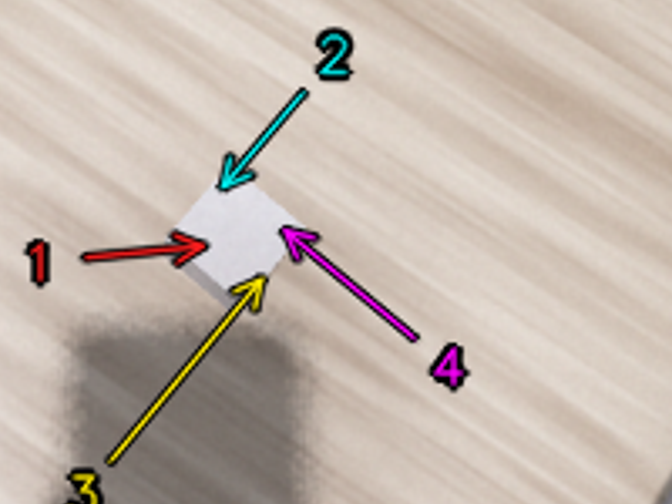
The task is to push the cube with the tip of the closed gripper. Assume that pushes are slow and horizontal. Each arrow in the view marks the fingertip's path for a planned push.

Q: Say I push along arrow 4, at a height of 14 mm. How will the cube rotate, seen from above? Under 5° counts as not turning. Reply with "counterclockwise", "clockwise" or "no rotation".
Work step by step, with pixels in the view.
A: The push goes from [414, 337] to [285, 231].
In the view, it goes mostly left.
The center of mass is at [231, 241].
The push's line passes above the center of mass.
Pushing left, above the center of mass, turns it counterclockwise.
Answer: counterclockwise
